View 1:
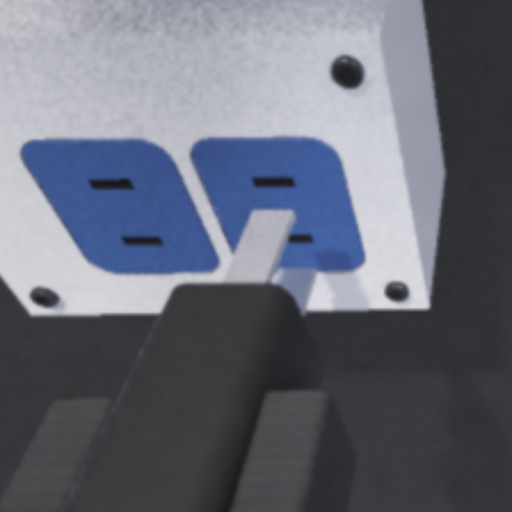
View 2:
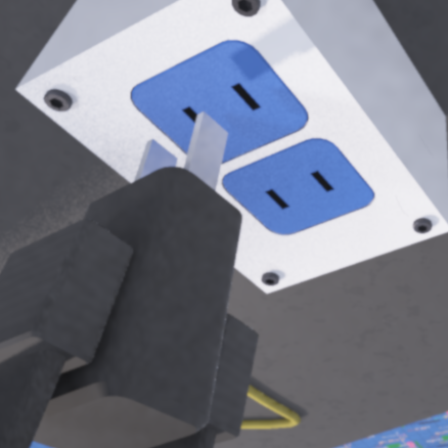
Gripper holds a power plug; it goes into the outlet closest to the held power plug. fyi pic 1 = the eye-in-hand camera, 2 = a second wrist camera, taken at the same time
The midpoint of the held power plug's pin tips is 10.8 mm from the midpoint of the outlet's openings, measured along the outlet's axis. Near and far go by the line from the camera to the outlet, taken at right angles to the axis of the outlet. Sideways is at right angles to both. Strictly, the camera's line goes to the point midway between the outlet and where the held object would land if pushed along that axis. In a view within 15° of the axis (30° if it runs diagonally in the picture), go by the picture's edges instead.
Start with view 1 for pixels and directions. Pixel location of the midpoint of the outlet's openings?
(284, 211)

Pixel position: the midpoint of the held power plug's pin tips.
(287, 242)

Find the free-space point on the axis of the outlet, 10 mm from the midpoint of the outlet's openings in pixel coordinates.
(271, 249)

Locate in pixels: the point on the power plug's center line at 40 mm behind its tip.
(208, 453)

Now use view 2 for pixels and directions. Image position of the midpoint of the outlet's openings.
(221, 108)

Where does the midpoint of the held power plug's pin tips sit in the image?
(187, 135)

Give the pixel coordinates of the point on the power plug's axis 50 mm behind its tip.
(121, 378)

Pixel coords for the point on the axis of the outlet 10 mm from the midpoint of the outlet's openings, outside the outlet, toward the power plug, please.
(211, 140)

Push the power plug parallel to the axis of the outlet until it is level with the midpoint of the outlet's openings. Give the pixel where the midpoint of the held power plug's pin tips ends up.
(200, 100)

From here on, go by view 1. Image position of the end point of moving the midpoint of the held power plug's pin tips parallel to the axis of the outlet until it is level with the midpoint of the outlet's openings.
(300, 200)

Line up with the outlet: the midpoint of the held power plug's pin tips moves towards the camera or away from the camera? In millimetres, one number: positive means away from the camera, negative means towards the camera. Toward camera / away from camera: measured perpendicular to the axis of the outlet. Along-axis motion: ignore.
3.7

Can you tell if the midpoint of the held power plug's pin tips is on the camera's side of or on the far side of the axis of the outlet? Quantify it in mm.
Camera's side, 3.7 mm

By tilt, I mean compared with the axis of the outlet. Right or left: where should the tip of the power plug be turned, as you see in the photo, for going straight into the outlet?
left

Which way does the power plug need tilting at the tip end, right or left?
Left

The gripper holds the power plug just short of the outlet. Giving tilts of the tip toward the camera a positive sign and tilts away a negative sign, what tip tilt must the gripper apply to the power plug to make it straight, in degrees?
-2°

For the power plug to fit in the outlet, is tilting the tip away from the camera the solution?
Yes

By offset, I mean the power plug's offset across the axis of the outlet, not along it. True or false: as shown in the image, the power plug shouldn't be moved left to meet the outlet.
False

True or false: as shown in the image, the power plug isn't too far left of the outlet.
True

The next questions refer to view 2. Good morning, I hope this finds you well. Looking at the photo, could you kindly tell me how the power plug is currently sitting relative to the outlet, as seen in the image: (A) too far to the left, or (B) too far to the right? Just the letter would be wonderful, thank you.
A

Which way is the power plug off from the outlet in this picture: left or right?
left
